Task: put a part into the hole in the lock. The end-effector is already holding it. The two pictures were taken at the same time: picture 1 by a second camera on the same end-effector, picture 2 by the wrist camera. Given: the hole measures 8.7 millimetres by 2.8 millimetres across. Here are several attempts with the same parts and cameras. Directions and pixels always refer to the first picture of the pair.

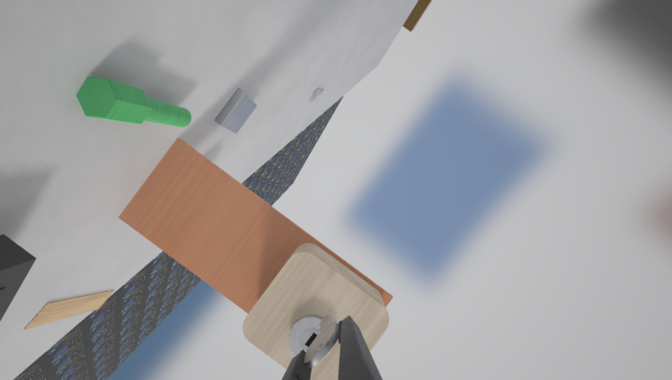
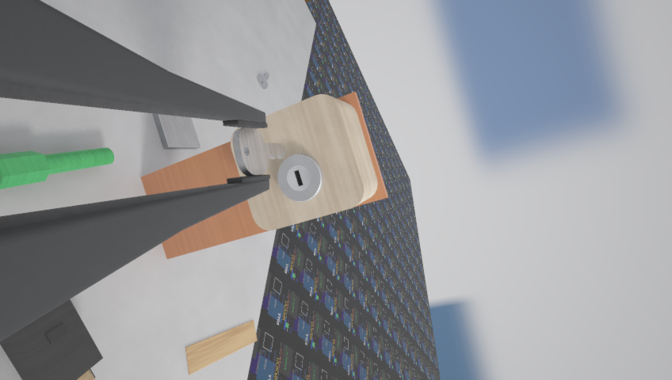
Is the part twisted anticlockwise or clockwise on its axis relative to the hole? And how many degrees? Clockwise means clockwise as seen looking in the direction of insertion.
7° clockwise
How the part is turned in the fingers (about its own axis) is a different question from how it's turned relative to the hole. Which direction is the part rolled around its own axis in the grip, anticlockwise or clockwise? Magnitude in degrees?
10° anticlockwise
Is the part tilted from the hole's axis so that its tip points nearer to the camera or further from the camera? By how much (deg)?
0°
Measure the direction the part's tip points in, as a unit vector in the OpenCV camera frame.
[0.00, 0.00, 1.00]

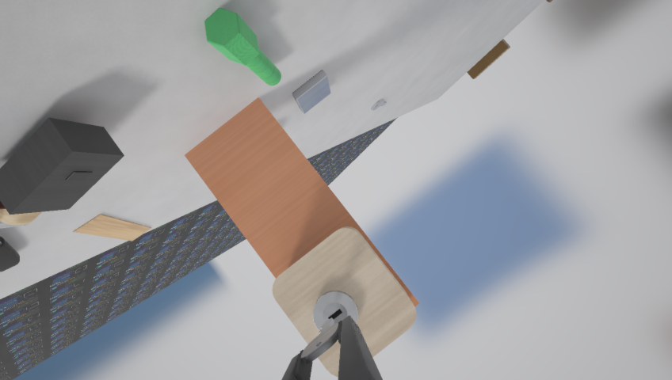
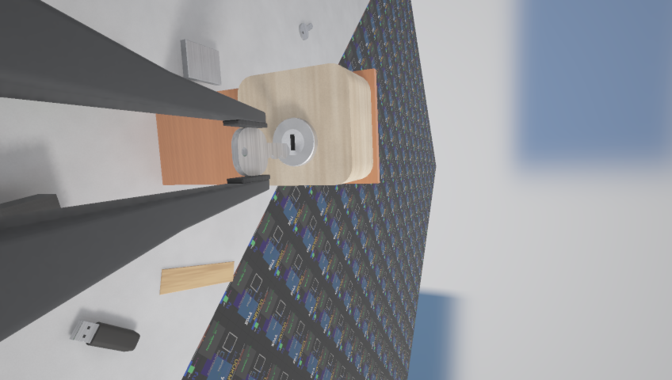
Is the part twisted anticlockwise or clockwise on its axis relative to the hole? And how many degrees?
0°
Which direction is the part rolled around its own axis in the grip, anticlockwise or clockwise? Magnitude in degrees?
0°
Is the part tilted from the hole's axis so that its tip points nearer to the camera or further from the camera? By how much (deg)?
0°
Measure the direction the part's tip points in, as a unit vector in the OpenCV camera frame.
[0.06, 0.07, 1.00]

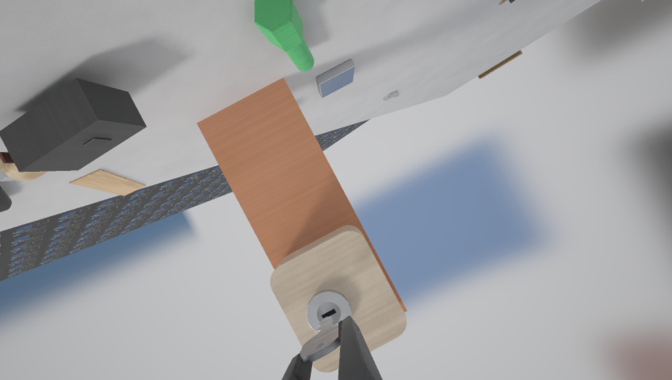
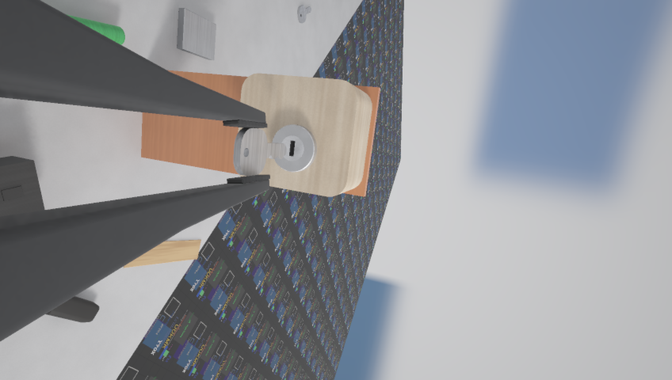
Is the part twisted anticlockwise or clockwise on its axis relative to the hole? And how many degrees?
0°
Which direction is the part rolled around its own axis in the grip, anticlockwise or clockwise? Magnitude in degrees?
9° clockwise
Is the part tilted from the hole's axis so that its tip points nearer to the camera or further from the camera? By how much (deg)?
1° further
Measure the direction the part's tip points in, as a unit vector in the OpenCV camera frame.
[0.01, 0.01, 1.00]
